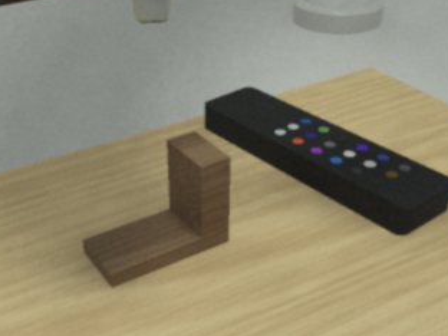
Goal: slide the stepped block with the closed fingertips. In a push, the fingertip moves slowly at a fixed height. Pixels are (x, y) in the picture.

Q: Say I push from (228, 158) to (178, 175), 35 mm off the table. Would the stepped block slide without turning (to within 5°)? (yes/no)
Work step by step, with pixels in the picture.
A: In the picture, it goes mostly left.
The center of mass is at (179, 210). Projected to the push's height, it's at (178, 186).
The push's line passes above the center of mass.
Pushing left, above the center of mass, turns it counterclockwise.
Answer: no
